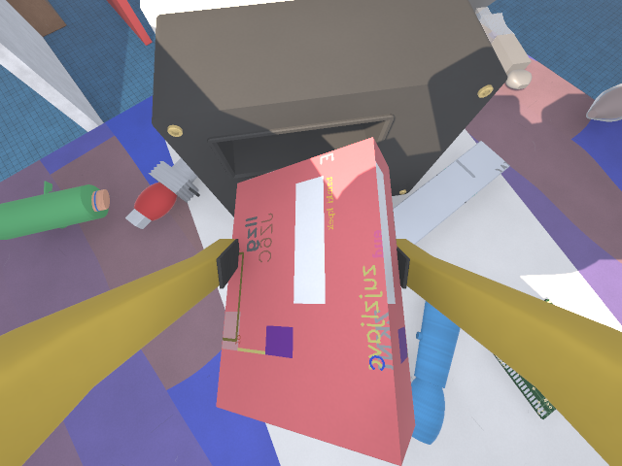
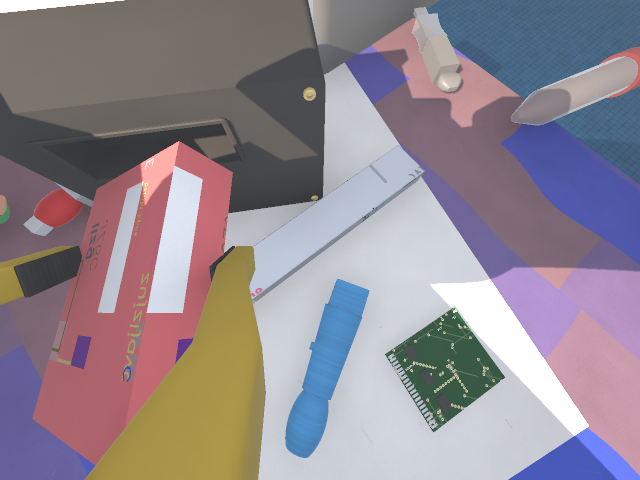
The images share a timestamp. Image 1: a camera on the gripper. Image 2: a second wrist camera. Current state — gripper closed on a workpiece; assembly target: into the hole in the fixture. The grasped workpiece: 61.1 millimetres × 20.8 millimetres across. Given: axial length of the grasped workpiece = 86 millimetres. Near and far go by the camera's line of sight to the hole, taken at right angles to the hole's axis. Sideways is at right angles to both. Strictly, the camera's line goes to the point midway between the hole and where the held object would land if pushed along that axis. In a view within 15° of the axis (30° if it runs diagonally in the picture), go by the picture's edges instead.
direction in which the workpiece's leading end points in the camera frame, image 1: [0.00, -0.96, 0.28]
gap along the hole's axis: 8.5 mm
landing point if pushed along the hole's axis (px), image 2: (161, 162)
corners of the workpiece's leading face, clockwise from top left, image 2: (96, 188), (179, 140), (232, 172), (149, 205)
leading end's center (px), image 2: (160, 180)
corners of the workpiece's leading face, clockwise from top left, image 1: (237, 183), (373, 136), (388, 167), (268, 199)
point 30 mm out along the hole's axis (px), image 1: (315, 219)
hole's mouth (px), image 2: (153, 156)
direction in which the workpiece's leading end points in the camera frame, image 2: [0.00, -0.96, 0.28]
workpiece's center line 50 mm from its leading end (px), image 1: (307, 299)
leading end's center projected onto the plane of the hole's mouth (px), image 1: (305, 158)
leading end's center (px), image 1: (308, 175)
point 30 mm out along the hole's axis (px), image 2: (150, 226)
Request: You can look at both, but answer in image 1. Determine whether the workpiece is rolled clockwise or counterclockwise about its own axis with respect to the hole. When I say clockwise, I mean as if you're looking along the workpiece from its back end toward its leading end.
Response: counterclockwise
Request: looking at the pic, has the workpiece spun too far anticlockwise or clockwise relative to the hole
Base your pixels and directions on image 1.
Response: anticlockwise
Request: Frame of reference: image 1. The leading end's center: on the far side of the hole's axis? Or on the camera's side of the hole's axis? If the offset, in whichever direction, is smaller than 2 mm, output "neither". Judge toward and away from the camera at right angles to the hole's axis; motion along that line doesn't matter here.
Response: far side
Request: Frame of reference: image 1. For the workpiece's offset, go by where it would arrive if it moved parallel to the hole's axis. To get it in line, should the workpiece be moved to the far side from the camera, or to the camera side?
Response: To the camera side, 4.3 mm.
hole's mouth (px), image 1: (303, 152)
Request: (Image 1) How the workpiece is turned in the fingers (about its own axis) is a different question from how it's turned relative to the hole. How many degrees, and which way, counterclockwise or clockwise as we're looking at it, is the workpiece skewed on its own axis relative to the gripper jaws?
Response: 31 degrees counterclockwise
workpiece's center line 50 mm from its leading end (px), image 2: (134, 308)
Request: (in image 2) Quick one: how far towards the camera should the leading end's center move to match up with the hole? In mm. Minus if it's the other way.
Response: 3.2
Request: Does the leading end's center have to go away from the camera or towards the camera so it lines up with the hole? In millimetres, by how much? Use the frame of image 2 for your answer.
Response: towards, 3.2 mm
